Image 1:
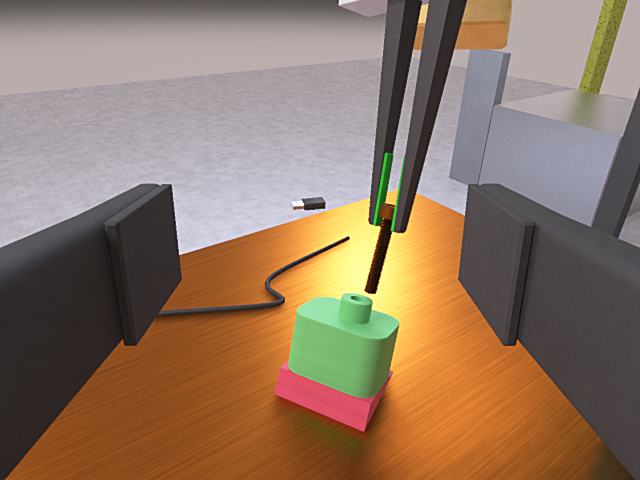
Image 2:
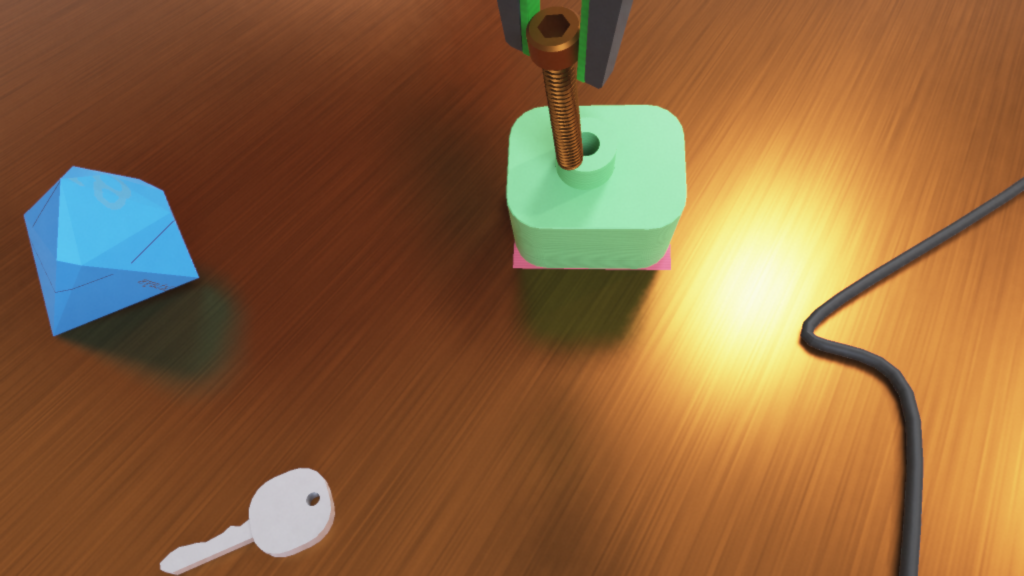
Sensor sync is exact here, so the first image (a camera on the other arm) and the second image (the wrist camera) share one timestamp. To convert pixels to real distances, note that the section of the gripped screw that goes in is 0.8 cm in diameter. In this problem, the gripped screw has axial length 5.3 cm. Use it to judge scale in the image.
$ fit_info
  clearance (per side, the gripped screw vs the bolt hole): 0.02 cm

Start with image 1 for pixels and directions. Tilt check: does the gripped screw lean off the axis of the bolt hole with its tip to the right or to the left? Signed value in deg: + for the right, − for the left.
-3
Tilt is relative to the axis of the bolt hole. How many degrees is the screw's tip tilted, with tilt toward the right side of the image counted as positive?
-3°
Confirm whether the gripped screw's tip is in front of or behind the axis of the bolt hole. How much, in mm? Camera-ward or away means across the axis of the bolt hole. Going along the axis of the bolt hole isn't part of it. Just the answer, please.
Behind, 5.7 mm
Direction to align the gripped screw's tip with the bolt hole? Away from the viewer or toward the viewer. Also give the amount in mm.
Toward, 5.7 mm
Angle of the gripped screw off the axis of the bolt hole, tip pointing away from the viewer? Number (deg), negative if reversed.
3
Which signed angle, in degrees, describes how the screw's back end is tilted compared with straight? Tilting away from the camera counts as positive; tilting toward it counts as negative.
-3°
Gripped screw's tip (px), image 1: (370, 292)
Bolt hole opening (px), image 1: (357, 298)
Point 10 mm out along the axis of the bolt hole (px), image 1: (360, 282)
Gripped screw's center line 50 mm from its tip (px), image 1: (391, 211)
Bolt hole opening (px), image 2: (585, 144)
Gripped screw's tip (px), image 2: (570, 159)
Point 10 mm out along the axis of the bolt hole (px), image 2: (586, 125)
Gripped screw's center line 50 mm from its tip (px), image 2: (555, 36)
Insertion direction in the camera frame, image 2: [0.09, 0.31, 0.95]
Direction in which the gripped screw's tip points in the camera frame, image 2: [0.16, 0.34, 0.93]
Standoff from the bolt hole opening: 3.6 mm
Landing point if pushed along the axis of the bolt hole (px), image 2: (570, 165)
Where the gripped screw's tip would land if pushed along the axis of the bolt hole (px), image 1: (368, 297)
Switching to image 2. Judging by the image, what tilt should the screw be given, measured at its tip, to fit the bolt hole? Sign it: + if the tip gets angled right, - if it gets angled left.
-4°
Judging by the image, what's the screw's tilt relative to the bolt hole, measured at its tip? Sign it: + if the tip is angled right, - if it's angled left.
4°
